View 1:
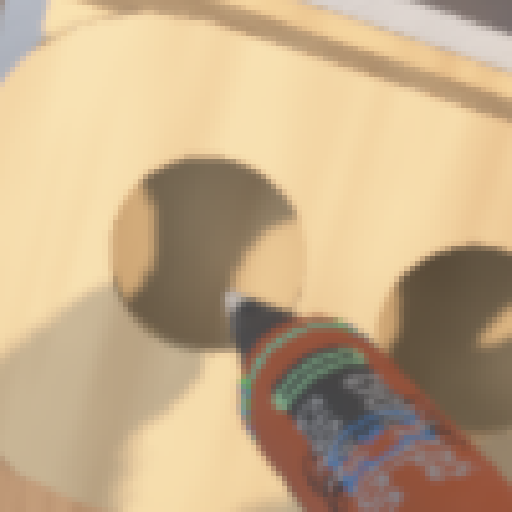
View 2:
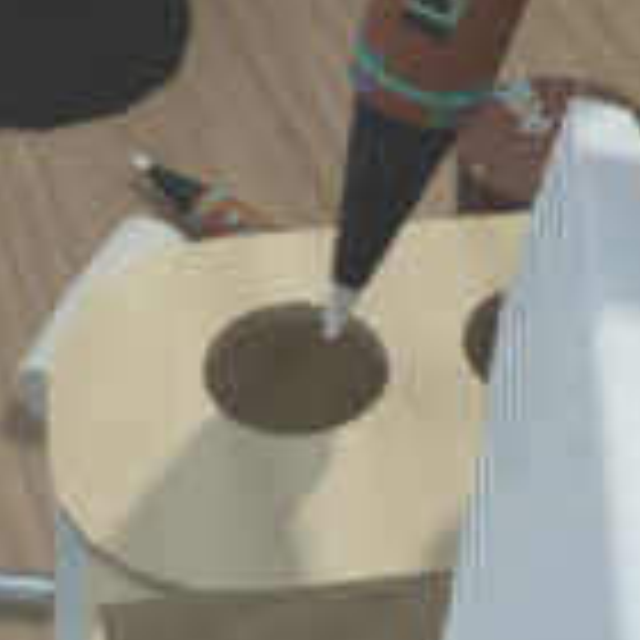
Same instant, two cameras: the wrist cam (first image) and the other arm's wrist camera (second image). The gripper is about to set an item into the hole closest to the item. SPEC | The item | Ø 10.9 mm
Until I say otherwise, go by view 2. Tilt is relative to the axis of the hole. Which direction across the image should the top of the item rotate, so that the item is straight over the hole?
Left
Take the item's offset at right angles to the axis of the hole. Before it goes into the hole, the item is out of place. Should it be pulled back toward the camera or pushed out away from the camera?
Pushed out
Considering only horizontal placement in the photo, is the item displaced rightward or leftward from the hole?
It's displaced rightward.
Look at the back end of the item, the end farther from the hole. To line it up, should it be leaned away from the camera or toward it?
Toward it
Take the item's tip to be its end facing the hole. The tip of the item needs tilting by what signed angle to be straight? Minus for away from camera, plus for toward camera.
-4.3°
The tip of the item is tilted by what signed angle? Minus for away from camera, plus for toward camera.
+4.3°
